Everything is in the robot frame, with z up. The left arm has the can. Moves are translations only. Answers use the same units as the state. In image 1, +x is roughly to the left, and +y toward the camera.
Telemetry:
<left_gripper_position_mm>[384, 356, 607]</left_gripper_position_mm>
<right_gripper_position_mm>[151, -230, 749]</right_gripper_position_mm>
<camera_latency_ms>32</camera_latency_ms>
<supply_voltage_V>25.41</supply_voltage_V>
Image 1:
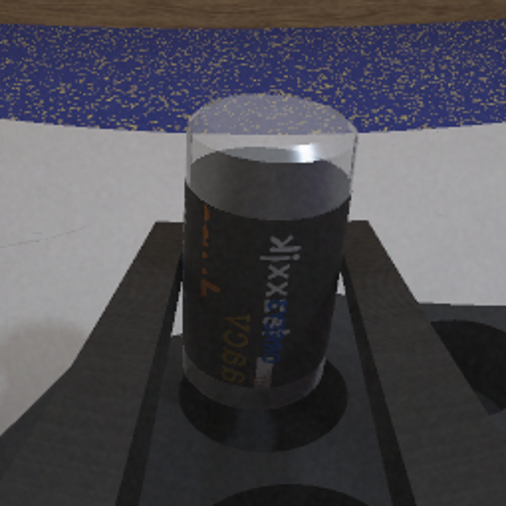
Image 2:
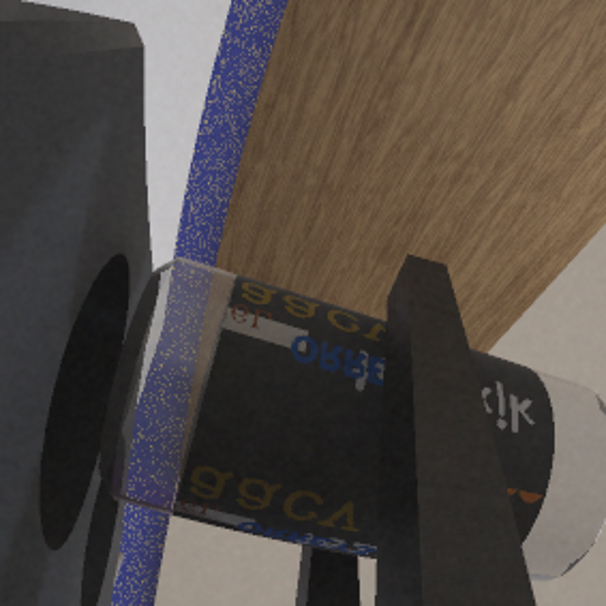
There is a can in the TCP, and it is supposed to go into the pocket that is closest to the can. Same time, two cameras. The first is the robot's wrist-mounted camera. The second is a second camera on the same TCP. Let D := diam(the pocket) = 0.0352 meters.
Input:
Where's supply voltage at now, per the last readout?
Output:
25.41 V

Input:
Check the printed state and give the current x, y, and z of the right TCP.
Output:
[151, -230, 749]
